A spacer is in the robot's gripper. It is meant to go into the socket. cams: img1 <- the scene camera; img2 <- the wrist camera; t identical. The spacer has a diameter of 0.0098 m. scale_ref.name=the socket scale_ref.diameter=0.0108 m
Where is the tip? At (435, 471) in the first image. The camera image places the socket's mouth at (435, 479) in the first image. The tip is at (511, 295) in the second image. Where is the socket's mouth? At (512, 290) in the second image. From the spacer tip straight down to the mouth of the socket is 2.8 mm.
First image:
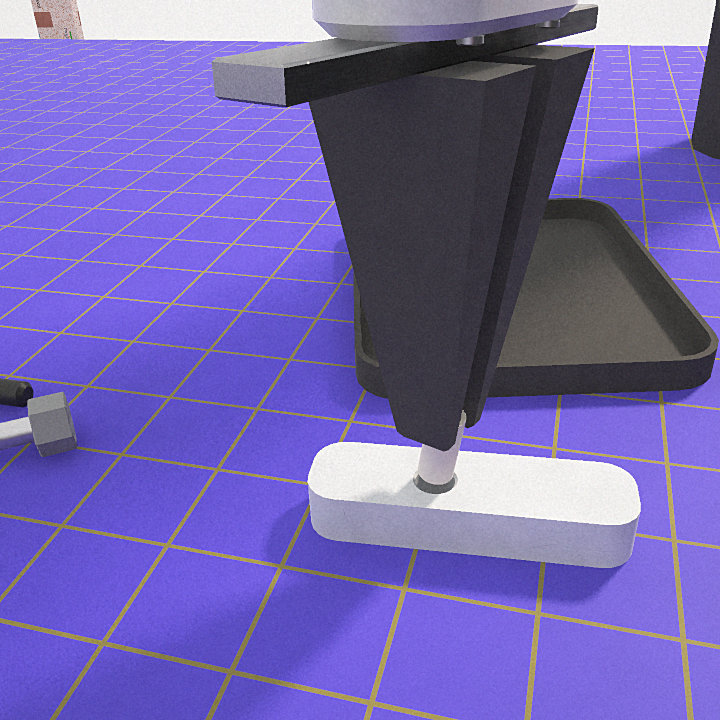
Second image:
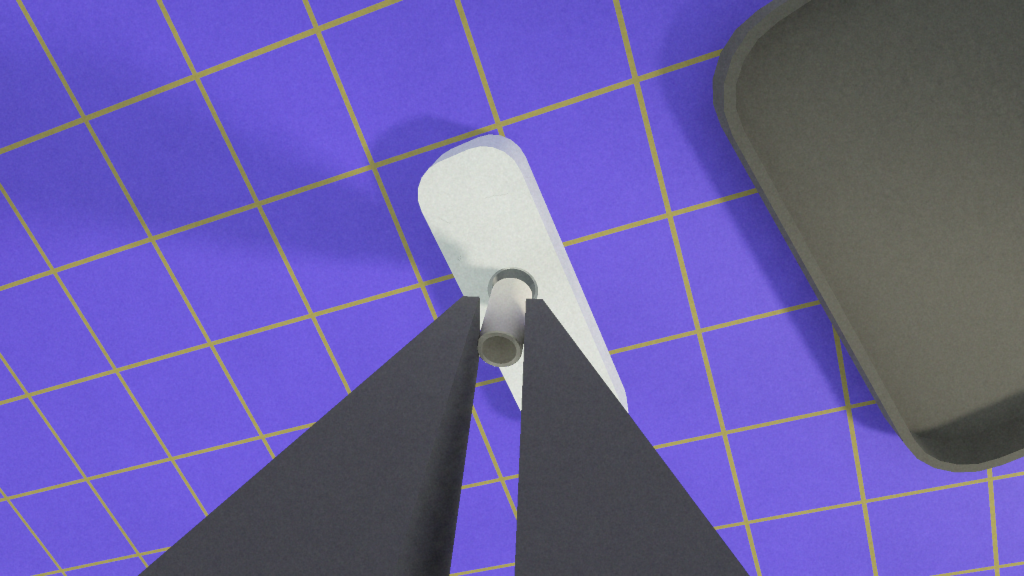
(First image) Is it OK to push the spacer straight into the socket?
No. Tilt the spacer's tail end 8 degrees left and 7 degrees away from the camera, pivoting on its tip. Then slide it straight in.

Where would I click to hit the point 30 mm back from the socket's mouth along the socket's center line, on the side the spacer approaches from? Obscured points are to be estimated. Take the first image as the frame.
(437, 387)

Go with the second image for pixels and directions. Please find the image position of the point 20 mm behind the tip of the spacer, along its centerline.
(499, 347)

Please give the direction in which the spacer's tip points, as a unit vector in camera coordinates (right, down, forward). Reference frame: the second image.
[0.13, -0.54, 0.83]

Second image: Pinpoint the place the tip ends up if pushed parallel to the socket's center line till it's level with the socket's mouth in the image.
(512, 290)

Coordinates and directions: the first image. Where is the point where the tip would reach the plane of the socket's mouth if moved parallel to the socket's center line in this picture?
(435, 479)
